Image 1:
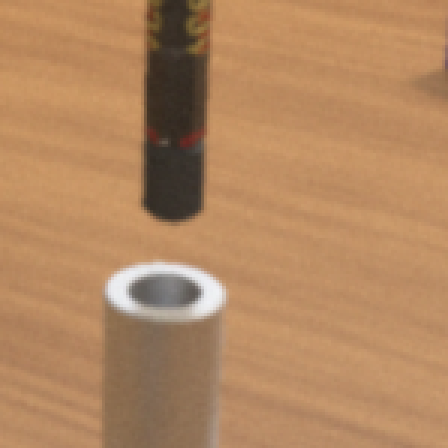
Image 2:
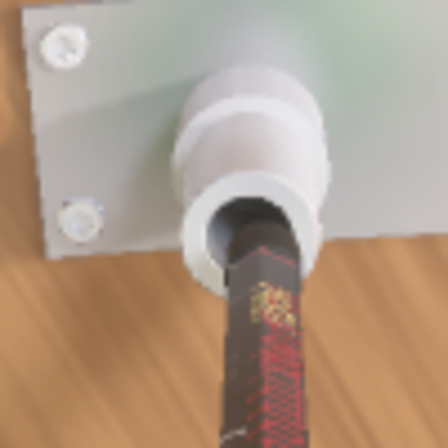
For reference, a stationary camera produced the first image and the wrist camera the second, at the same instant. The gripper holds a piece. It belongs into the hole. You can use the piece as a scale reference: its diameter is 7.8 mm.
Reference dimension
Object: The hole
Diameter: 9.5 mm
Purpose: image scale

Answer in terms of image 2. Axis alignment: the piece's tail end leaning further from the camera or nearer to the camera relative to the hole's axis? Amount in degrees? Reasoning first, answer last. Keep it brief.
Leading end at [263, 254]
50 mm back along its center line: [265, 426]
If it were straight, that would be at [265, 426]
The difference has a component of 0.0 px nearer to the camera
At about 11.53 px/mm, that's 0.0 / 11.53 = 0.0 mm
Its tail end leans asin(0.0 / 50) = 0° that way
Final answer: 0°

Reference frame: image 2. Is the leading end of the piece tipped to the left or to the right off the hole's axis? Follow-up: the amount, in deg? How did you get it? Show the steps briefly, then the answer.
Leading end at [263, 254]
50 mm back along its center line: [265, 426]
If it were straight, that would be at [265, 426]
The difference has a component of 0.0 px to the left
At about 12.4 px/mm, that's 0.0 / 12.4 = 0.0 mm
Its tail end leans asin(0.0 / 50) = 0° that way
Final answer: 0°
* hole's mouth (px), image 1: [164, 289]
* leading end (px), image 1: [172, 213]
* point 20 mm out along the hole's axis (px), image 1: [168, 146]
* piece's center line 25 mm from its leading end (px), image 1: [178, 27]
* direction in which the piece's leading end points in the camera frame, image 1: [0.02, 0.93, 0.36]
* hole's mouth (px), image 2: [249, 238]
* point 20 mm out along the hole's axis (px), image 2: [248, 292]
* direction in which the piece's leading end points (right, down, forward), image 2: [0.02, -0.49, 0.87]
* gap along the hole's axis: 10.0 mm
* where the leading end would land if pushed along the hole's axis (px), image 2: [263, 229]
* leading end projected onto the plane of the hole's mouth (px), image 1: [170, 283]

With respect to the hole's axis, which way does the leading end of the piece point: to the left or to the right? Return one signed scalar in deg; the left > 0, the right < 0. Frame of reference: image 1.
0

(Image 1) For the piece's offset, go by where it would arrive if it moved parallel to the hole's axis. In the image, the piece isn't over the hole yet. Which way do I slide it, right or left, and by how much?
Left, 0.7 mm

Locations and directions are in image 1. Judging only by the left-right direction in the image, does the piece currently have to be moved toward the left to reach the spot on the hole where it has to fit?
Yes
